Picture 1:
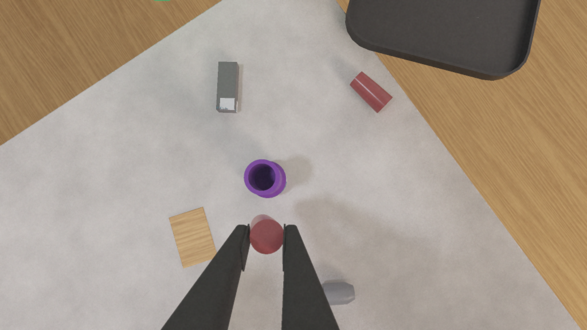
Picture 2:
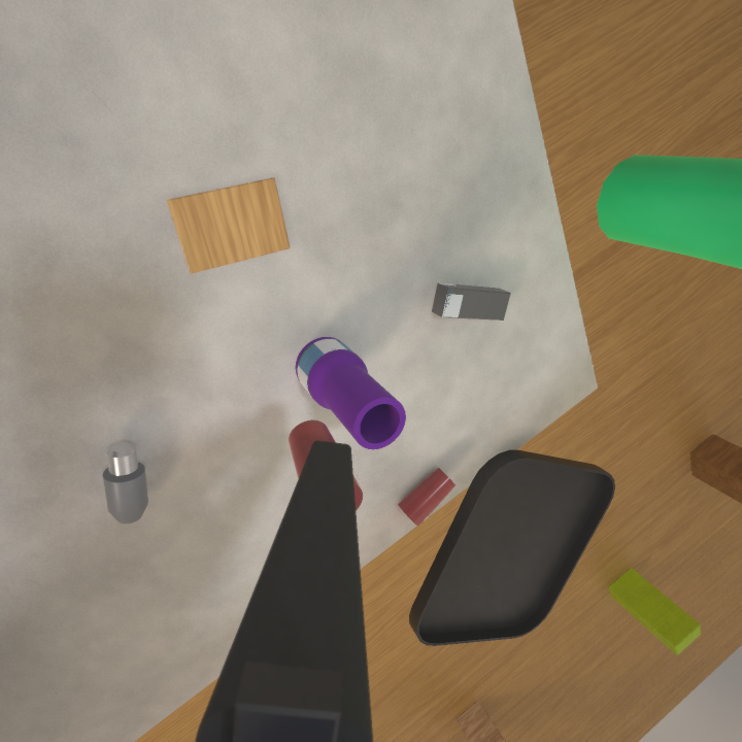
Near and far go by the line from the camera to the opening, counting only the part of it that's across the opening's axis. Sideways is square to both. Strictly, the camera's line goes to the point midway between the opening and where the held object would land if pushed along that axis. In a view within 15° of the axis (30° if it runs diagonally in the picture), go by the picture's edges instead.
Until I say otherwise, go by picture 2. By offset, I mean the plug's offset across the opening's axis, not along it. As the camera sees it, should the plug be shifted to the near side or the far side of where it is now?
the far side
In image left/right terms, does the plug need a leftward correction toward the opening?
No
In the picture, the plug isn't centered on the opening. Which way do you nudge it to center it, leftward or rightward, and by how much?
Rightward, 26.8 mm
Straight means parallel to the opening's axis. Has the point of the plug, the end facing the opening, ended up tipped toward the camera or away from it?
Toward the camera
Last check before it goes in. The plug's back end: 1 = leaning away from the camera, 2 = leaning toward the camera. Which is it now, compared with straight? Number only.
1
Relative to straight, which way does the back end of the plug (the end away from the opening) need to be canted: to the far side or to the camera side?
Camera side
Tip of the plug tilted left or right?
Right
